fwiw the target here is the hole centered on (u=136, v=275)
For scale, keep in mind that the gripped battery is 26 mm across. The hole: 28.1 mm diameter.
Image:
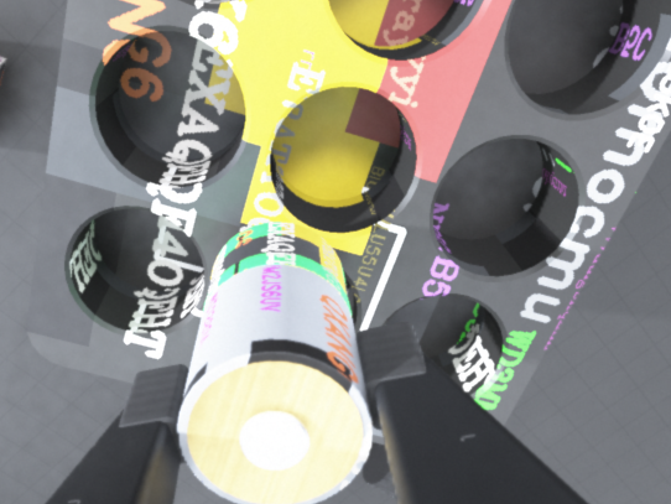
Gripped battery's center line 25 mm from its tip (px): [276, 346]
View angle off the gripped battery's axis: 24°
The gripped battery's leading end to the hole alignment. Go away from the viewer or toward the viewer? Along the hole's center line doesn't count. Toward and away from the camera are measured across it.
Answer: Away
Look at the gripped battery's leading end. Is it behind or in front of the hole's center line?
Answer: In front
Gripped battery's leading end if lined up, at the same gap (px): [129, 291]
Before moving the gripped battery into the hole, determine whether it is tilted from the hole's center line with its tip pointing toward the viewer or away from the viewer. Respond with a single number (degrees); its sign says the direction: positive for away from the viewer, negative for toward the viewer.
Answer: 1
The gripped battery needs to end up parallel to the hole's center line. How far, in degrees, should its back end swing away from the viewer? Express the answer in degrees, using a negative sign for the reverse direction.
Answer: 1
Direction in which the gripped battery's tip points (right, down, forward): [0.03, -0.48, 0.87]
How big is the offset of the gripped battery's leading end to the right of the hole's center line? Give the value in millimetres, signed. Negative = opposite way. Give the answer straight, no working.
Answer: 28.0
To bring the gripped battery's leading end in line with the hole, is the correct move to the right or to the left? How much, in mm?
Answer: 28.0 mm left
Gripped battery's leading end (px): [277, 284]
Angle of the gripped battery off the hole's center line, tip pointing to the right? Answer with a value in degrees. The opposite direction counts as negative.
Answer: 0
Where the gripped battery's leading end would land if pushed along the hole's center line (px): [277, 269]
